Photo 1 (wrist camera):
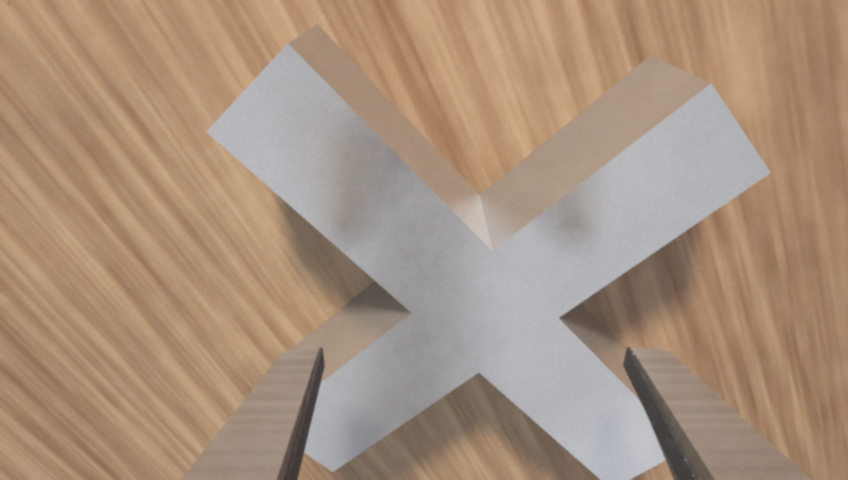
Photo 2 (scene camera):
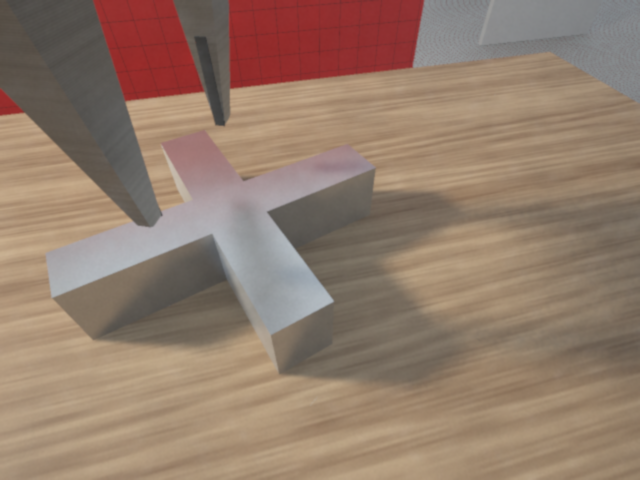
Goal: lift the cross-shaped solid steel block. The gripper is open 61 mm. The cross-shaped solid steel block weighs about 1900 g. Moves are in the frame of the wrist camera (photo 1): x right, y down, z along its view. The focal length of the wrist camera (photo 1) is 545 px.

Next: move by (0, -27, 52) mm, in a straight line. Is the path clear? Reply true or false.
false
